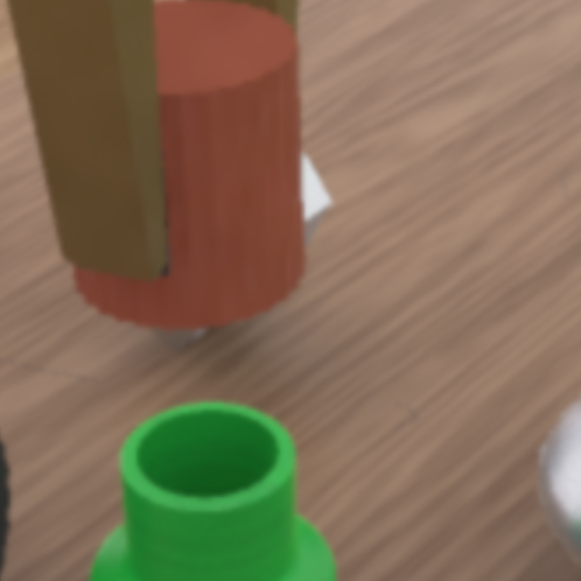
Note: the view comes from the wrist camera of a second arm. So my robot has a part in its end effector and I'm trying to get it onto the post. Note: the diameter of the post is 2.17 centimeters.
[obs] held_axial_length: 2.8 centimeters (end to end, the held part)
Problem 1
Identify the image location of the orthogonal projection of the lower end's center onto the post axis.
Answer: (199, 261)
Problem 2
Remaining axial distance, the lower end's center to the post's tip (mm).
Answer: 28.1 mm
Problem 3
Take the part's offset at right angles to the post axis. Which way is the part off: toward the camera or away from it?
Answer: Toward the camera, 1.9 mm.
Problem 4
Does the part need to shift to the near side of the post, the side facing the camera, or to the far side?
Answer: far
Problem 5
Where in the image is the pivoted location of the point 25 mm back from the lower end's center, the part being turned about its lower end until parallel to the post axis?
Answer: (181, 77)
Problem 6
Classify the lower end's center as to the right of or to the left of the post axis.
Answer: left
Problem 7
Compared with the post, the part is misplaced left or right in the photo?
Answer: Left
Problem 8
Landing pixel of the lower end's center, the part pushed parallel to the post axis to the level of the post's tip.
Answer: (199, 462)
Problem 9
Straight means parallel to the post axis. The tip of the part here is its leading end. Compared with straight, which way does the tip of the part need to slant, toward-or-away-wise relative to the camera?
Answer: Away from the camera
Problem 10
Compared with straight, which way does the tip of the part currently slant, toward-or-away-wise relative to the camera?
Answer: Toward the camera
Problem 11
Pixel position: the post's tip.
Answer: (207, 452)
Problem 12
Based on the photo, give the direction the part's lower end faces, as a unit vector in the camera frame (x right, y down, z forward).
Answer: [0.02, 0.88, 0.47]
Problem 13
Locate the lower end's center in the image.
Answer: (190, 270)
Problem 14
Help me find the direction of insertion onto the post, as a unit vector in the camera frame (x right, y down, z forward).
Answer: [0.00, 0.86, 0.52]
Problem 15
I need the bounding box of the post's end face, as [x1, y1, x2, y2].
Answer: [123, 403, 290, 505]
